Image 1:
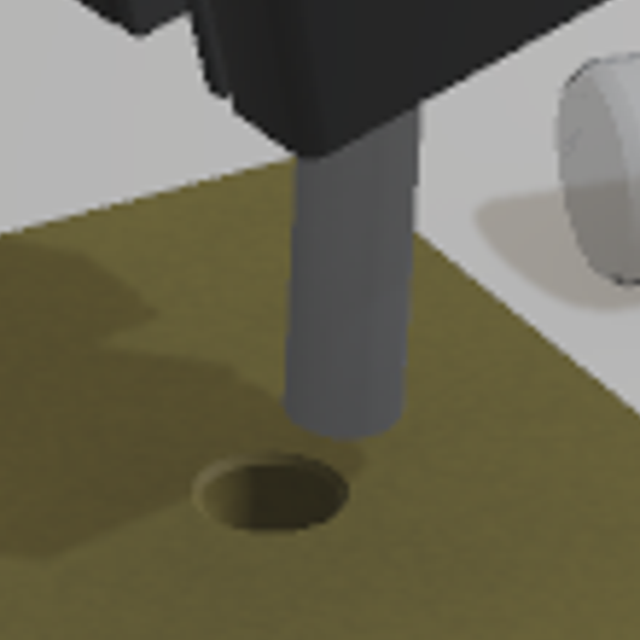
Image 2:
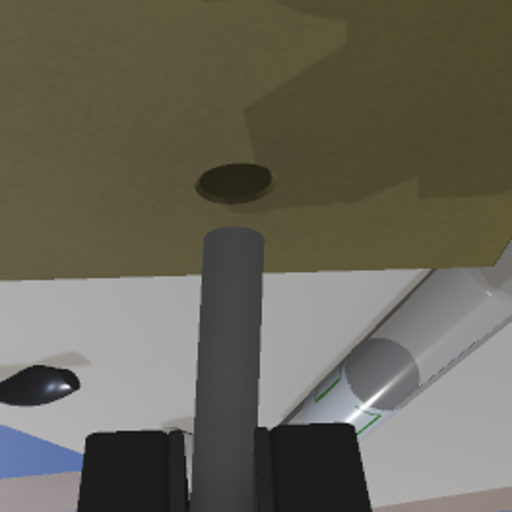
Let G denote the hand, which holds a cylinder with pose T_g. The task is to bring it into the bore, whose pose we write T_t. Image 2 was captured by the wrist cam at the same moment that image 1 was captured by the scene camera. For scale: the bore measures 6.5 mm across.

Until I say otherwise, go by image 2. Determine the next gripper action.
Swing the cylinder's back end 4.5° right, pivoting on its tip. Shift the cylinder 3.8 mm toward the camera. Then guide it straight in.
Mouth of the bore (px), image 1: (270, 492)
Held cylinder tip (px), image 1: (343, 405)
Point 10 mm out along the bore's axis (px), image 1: (270, 304)
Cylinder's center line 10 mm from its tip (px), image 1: (353, 223)
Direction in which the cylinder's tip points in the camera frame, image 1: [-0.11, 0.79, 0.61]
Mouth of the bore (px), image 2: (235, 184)
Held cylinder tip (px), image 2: (233, 240)
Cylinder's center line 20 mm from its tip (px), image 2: (224, 447)
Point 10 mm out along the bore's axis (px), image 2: (240, 286)
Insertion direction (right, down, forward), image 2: [0.00, -0.96, 0.27]
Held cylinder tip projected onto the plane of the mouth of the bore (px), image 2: (232, 205)
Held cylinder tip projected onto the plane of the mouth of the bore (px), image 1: (342, 471)
